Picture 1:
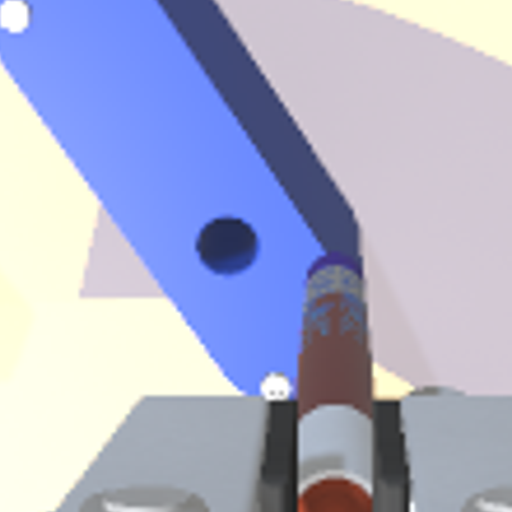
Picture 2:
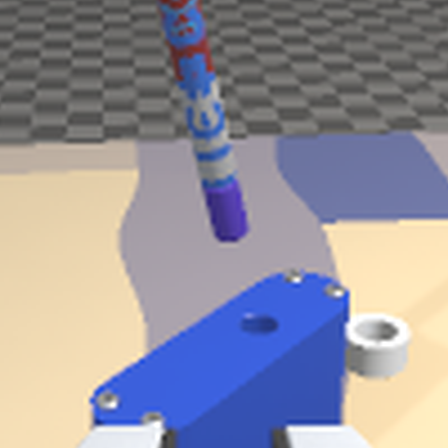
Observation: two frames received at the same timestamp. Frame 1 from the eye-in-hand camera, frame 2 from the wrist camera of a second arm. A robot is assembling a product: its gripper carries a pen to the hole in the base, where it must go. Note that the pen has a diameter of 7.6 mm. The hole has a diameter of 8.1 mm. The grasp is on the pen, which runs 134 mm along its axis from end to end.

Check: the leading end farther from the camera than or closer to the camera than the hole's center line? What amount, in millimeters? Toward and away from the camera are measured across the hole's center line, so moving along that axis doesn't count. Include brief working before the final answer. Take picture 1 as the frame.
Picture 1: leading end at (335, 280), hole at (228, 246)
Picture 2: leading end at (232, 235), hole at (258, 323)
Let g be the gap along the axis, d the offset away from picture 1's camera, and s the offset to the right in picture 1
s ≈ 14.3 mm
In picture 1 it looks 3.0 mm out along the axis: 0.35 g + 0.93 d - 0.07 s = 3.0
In picture 2 it looks 18.3 mm out along the axis: 0.86 g + 0.18 d + 0.47 s = 18.3
Solving: g = 13.6 mm, d = -0.8 mm
Answer: 0.8 mm closer
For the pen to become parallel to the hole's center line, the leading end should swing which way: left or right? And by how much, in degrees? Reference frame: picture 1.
1° left
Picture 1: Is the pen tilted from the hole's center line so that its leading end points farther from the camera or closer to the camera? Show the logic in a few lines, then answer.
If it were straight, the pen would be seen about 21° from end-on
It's seen about 8° from end-on
Its rear end leans 21 - 8 = 13° closer to the camera, so its leading end points farther from the camera
Answer: Farther
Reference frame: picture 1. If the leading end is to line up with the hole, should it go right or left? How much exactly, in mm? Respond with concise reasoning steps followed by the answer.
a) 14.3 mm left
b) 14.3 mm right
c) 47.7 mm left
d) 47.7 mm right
Leading end at (335, 280), hole at (228, 246)
Gap along the axis ≈ 13.7 mm
Pushed straight in, it lands at (333, 243)
Its miss has a component of 105.6 px right
Scale that way ≈ 7.4 px/mm
Offset = 105.6 / 7.4 = 14.3 mm
Answer: a
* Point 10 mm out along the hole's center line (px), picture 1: (225, 273)
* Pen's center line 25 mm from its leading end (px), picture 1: (335, 310)
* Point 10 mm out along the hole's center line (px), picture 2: (259, 280)
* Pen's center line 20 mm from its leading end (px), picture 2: (212, 149)
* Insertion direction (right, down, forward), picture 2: [-0.01, 0.80, 0.60]
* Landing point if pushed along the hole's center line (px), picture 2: (231, 292)
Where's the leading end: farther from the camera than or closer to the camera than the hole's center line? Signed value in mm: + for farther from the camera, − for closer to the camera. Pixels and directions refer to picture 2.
13.1
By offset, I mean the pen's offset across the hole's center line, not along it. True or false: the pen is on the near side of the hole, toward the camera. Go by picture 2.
False
